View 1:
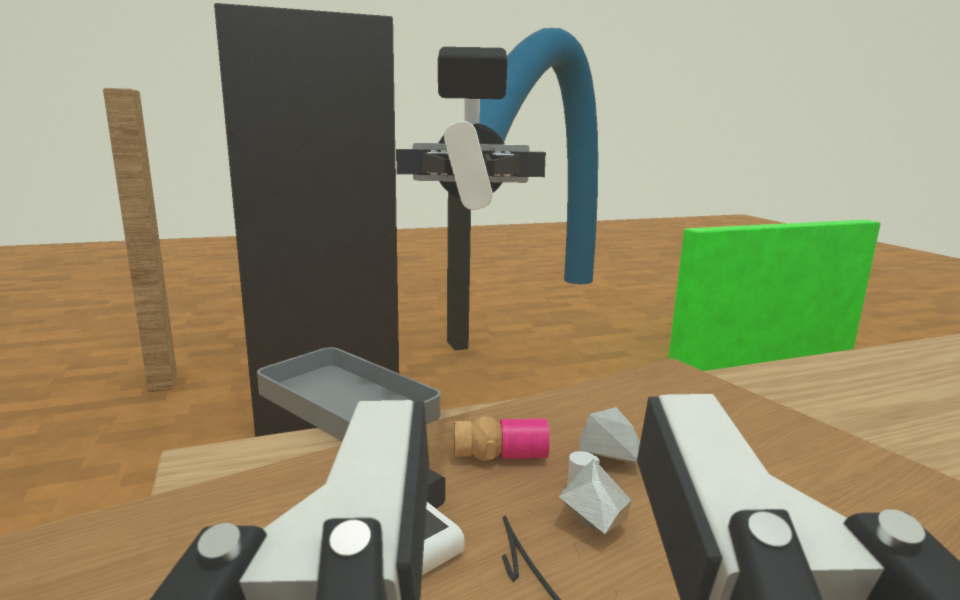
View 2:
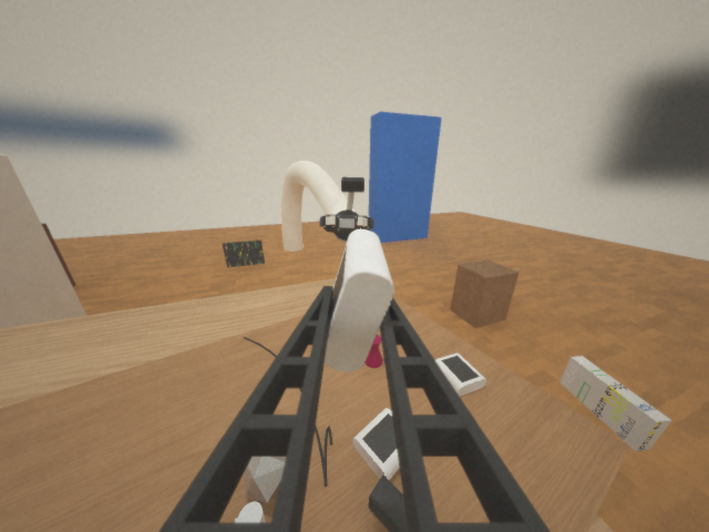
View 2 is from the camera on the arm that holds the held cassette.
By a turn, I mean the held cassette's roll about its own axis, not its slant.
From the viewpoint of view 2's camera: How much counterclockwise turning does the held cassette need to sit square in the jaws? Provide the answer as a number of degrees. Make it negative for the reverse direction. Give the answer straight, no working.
16.6
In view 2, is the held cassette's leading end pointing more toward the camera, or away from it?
away
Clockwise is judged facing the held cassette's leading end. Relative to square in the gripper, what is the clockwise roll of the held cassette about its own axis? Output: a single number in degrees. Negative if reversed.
-16.6
